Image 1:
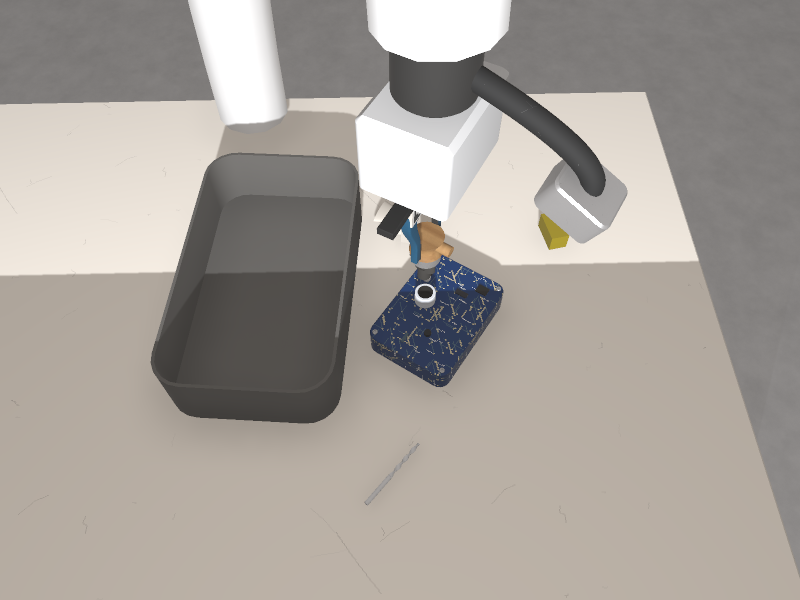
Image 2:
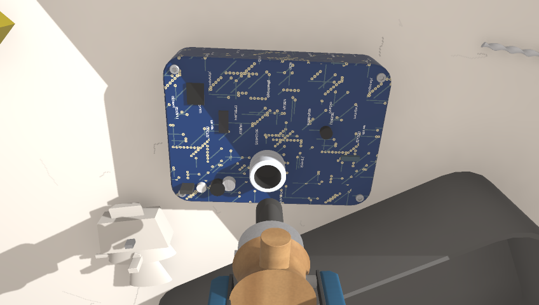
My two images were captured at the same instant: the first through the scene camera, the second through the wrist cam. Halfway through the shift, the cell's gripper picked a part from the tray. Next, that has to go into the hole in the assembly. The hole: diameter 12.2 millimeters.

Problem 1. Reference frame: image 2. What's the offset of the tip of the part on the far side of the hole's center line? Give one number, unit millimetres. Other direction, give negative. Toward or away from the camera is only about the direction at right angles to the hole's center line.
2

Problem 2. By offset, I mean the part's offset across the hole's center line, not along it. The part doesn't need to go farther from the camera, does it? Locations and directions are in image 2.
No, it doesn't.

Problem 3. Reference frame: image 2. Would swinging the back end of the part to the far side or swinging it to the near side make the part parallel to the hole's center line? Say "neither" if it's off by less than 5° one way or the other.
neither
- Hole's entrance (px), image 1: [425, 292]
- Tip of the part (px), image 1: [424, 274]
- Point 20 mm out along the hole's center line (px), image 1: [425, 277]
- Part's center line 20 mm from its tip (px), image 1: [425, 259]
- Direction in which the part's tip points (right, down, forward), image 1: [-0.02, 0.53, 0.85]
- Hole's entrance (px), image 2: [267, 177]
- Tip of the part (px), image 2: [269, 208]
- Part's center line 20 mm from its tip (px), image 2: [270, 239]
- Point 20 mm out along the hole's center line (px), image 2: [268, 201]
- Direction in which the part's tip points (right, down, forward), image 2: [-0.02, -0.42, 0.91]
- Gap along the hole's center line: 23 mm
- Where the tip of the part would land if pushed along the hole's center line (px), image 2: [268, 180]
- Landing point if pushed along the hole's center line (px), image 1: [423, 291]
